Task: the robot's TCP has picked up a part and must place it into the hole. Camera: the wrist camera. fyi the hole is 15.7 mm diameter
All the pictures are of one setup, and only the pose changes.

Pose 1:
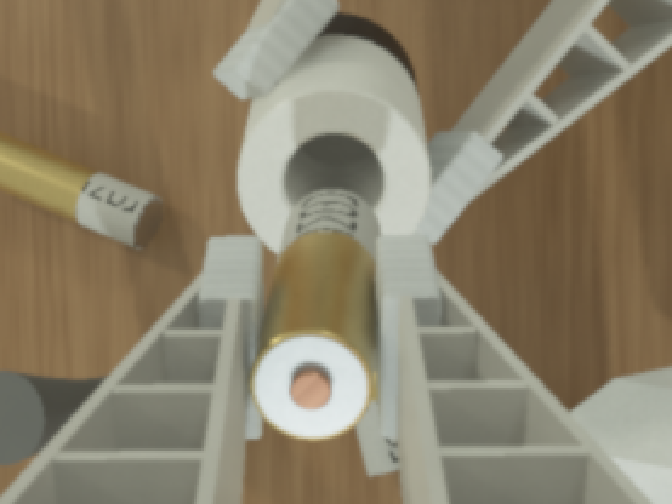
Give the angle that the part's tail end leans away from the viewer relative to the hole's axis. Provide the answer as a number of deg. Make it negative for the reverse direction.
-1

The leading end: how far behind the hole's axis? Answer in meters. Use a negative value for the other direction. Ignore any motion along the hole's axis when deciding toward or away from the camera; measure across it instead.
0.0032

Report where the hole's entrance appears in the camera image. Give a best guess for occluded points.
(334, 183)

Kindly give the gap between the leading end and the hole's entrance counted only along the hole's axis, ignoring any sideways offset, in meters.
0.0137

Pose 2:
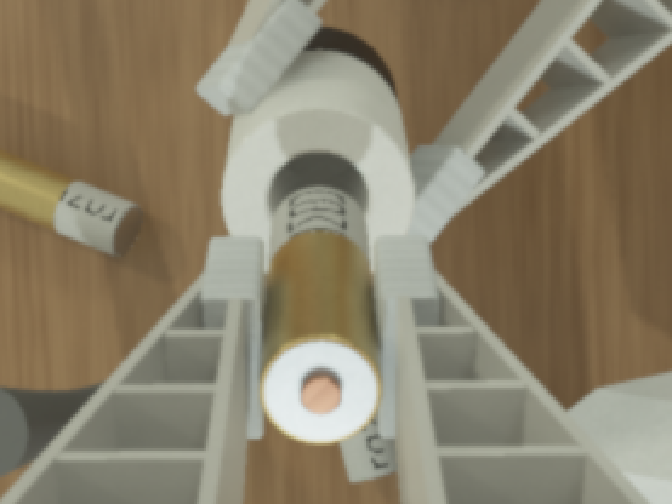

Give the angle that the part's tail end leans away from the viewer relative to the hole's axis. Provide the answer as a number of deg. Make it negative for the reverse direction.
0

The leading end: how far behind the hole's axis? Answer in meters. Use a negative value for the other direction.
0.0000

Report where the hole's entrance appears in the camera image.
(318, 200)

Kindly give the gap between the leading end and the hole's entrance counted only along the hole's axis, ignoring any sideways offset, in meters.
0.0131

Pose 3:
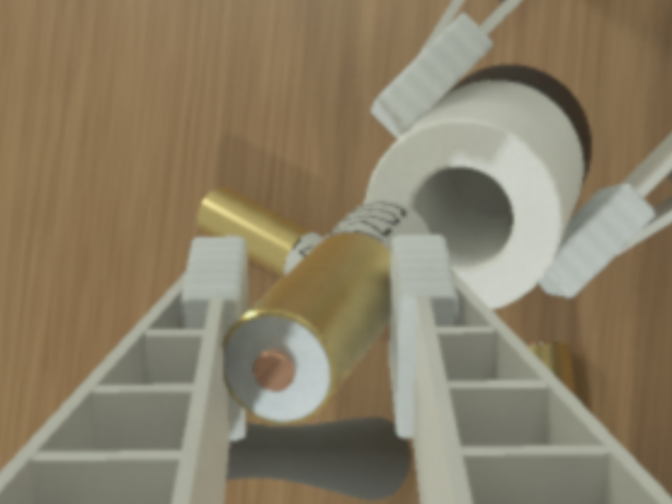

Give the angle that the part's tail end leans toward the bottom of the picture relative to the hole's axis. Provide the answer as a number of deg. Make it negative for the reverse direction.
1

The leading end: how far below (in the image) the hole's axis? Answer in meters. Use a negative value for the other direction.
0.0026

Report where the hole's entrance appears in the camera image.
(461, 218)

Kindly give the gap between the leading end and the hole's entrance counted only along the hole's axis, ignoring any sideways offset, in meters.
0.0082

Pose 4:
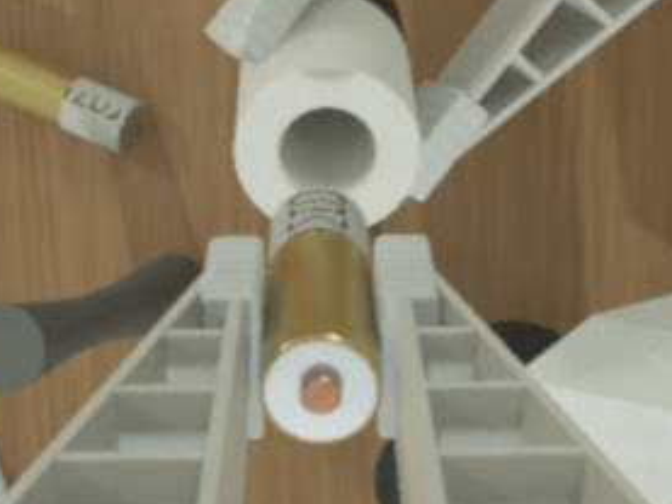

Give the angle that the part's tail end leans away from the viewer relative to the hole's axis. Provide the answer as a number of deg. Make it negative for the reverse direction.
-8

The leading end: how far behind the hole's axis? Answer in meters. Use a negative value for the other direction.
0.0011

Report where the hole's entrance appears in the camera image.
(328, 154)

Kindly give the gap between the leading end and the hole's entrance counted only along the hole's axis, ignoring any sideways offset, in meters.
0.0234

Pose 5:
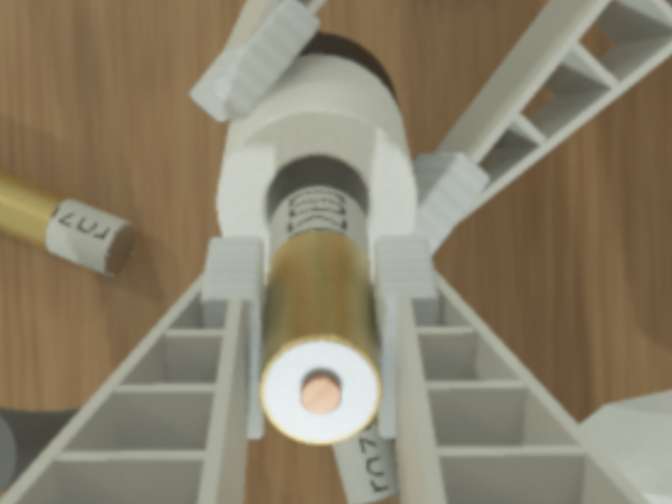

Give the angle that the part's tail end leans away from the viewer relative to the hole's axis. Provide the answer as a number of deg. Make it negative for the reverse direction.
1

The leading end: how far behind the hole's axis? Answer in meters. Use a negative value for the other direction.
0.0022

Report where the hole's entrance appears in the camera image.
(317, 206)

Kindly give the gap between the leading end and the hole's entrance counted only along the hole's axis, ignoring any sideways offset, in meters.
0.0049

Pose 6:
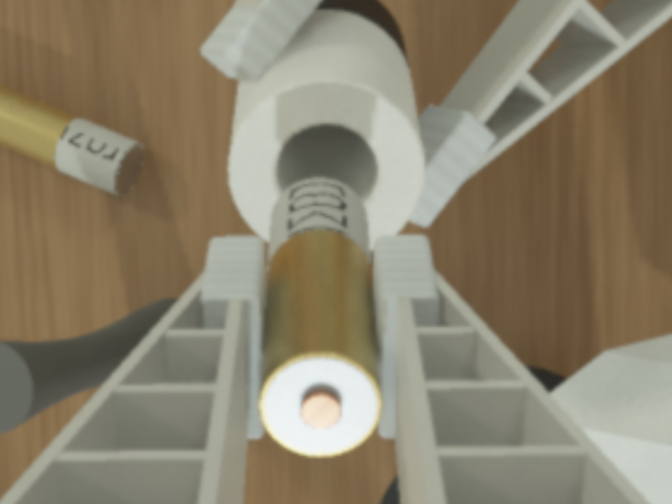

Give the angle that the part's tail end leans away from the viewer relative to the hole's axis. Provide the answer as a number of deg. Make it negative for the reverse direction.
-1

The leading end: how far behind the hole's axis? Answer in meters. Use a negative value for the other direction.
0.0024

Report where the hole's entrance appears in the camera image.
(327, 173)

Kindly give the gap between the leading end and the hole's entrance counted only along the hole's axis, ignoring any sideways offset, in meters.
0.0118

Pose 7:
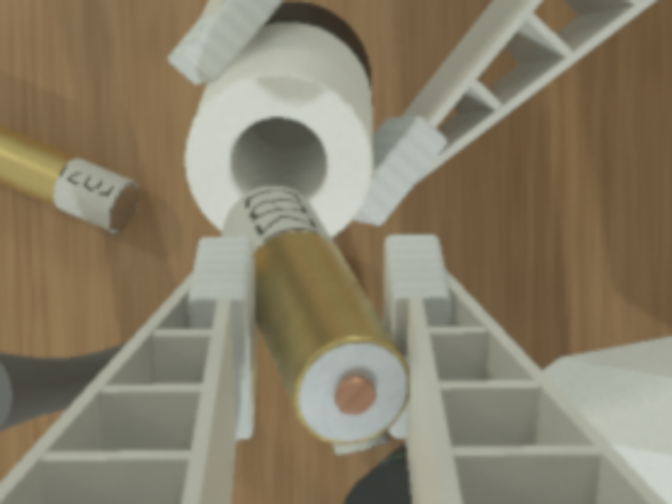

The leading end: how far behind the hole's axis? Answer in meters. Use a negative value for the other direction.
0.0021

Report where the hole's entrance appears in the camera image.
(279, 165)

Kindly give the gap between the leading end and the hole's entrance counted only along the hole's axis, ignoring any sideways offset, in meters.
0.0233

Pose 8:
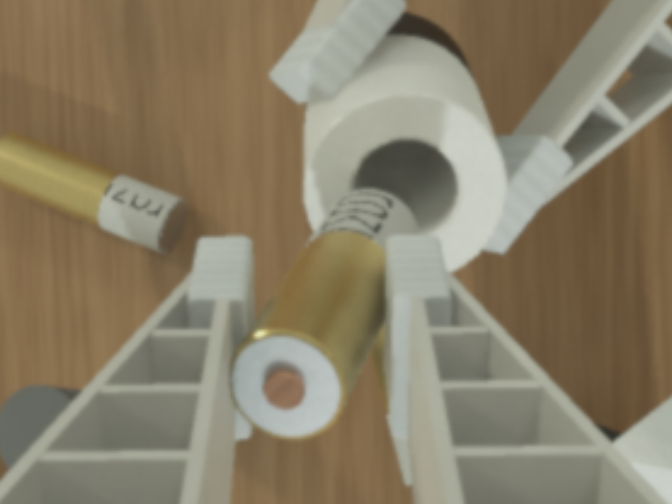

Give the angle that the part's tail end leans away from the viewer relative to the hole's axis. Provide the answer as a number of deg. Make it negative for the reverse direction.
-2

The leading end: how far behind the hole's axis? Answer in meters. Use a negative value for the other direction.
0.0044

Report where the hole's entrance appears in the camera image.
(405, 191)

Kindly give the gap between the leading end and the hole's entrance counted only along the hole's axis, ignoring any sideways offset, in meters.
0.0039
